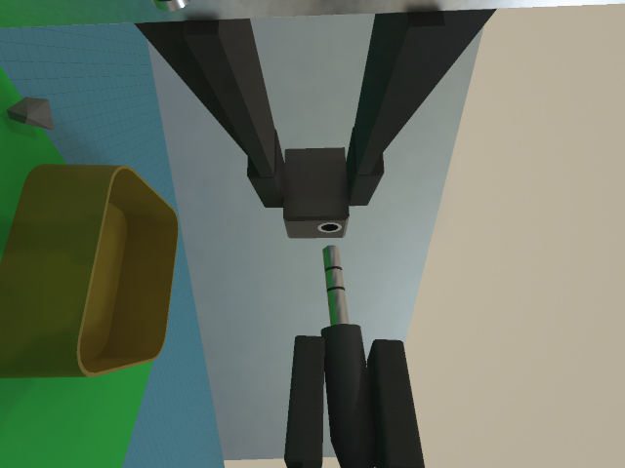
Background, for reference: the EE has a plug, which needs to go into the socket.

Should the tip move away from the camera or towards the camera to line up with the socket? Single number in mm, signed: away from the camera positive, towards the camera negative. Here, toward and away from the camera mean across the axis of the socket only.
0
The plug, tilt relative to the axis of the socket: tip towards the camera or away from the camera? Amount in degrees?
Away, 7 degrees
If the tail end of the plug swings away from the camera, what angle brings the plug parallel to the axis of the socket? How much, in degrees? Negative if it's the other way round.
7
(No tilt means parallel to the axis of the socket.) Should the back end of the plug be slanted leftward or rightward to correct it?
It should be slanted leftward.
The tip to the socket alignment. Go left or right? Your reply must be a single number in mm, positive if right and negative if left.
0
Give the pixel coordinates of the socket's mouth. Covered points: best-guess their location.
(329, 227)
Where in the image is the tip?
(330, 247)
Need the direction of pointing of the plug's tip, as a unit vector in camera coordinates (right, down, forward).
[-0.07, -0.85, 0.52]
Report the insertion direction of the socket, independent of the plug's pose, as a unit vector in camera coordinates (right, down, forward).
[-0.01, -0.92, 0.40]
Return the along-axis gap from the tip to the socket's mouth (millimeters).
8 mm
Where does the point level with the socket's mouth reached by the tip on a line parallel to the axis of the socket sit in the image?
(329, 227)
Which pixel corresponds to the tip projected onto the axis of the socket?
(330, 247)
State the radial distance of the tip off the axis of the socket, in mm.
0 mm
